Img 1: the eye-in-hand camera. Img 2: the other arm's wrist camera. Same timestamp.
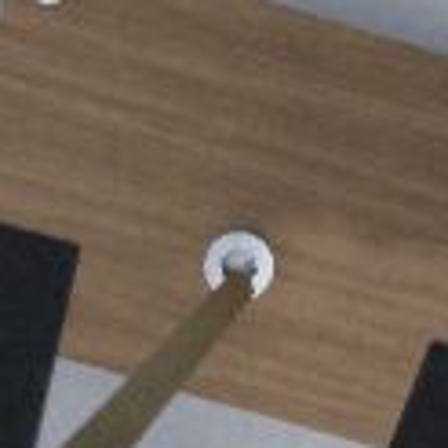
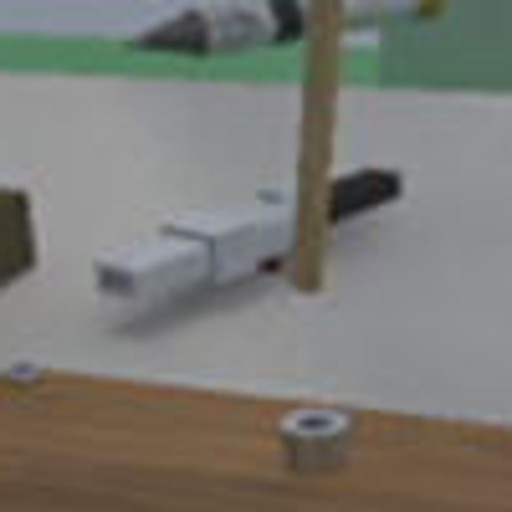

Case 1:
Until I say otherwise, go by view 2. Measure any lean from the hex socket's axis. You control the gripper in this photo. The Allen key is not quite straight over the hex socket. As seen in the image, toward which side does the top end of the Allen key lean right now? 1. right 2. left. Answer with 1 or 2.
1
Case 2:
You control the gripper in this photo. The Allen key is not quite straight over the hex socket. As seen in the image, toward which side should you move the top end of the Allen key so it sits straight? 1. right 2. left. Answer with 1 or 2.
2
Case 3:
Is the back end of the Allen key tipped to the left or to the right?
right
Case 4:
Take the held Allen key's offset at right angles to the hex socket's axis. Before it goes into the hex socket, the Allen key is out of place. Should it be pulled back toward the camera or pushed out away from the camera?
Pushed out
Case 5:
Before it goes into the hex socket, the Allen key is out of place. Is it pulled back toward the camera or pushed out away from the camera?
Pulled back
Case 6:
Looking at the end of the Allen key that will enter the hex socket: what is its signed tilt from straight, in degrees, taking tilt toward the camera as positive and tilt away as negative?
-3.9°
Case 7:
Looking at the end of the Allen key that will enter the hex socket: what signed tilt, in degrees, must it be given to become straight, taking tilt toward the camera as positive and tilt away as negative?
3.9°
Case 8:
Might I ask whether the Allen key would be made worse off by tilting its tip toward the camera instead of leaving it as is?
No
